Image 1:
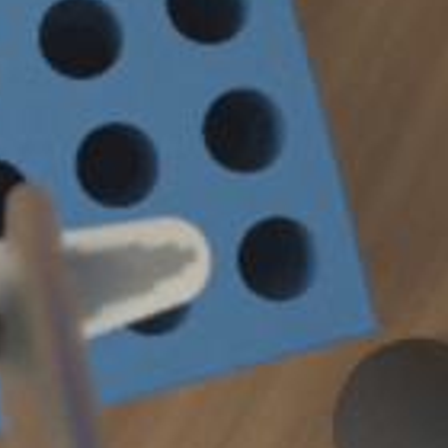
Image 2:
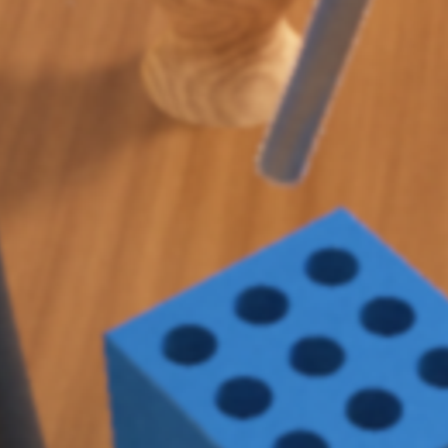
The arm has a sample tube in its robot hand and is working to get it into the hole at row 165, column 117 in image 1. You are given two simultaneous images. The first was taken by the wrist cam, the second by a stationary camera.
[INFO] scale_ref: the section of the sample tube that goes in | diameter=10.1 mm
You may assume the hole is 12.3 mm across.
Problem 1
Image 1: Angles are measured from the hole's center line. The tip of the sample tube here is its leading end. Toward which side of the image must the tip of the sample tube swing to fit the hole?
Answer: Left
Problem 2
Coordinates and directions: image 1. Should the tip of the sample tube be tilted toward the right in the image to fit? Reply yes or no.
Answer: no
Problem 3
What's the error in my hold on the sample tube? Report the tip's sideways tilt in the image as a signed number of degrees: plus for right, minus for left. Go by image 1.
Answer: 20°
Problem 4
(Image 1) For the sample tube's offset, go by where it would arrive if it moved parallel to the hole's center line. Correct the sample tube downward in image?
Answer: No
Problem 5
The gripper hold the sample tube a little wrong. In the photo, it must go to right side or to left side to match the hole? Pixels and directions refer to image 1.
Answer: Left side
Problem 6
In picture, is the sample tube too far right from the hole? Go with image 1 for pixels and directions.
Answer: Yes
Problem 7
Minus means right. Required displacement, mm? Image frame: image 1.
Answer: 4 mm
